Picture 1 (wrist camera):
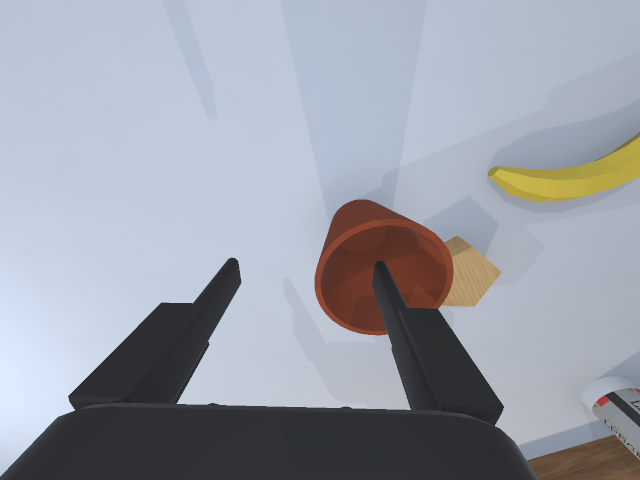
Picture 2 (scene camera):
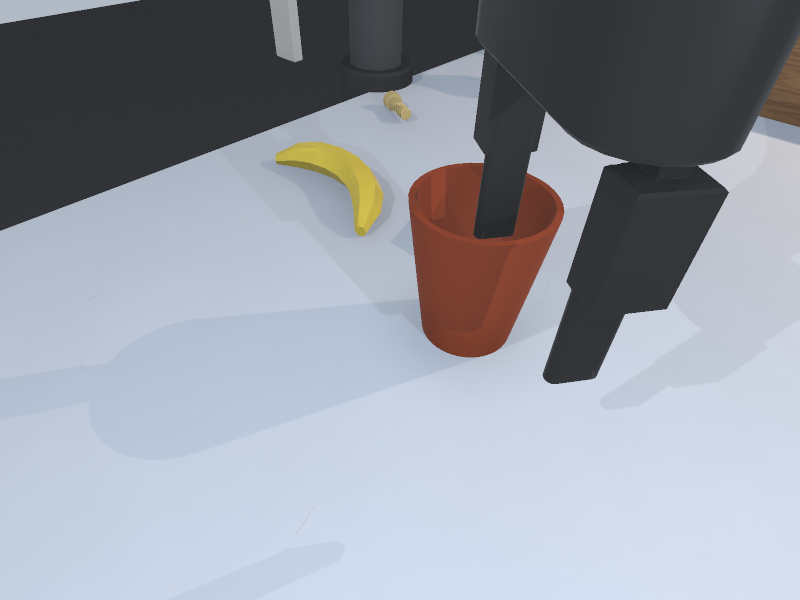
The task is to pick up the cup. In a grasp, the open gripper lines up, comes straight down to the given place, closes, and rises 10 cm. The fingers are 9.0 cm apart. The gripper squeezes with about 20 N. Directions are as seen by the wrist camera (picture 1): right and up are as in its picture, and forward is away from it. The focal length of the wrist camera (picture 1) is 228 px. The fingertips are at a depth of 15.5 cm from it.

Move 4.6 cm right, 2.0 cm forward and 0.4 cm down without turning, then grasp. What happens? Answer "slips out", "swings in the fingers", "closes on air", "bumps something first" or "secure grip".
secure grip
